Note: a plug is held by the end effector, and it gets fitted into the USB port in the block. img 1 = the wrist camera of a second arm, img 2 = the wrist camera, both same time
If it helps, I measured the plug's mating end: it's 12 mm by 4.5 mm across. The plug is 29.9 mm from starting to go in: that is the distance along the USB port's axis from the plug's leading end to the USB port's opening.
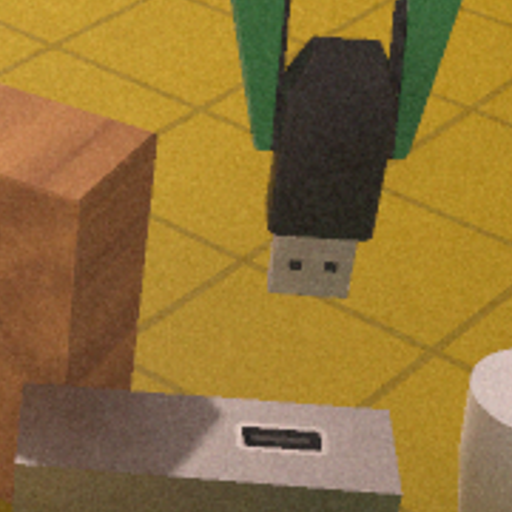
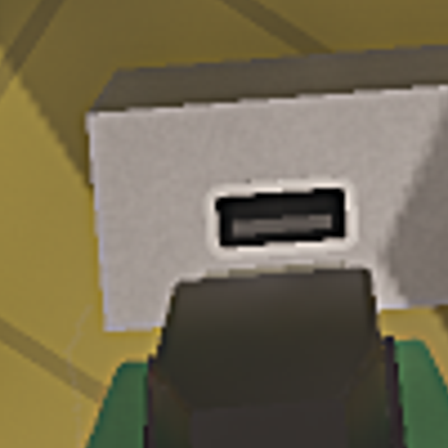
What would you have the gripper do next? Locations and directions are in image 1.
It's lined up and straight, so slide it straight in.
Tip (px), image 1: (306, 288)
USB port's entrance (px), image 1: (281, 439)
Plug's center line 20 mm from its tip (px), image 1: (325, 177)
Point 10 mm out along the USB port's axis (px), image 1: (289, 390)
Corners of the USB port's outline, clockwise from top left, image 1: (241, 426), (320, 432), (322, 452), (242, 445)
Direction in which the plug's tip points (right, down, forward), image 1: [0.00, 0.81, 0.59]
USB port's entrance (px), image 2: (281, 217)
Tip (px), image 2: (278, 292)
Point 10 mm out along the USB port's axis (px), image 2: (280, 239)
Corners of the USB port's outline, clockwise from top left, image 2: (214, 196), (344, 186), (348, 238), (219, 248)
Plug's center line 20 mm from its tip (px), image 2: (274, 357)
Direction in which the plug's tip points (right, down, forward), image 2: [0.00, -0.06, 1.00]
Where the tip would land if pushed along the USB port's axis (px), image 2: (281, 218)
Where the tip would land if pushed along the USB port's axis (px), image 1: (281, 438)
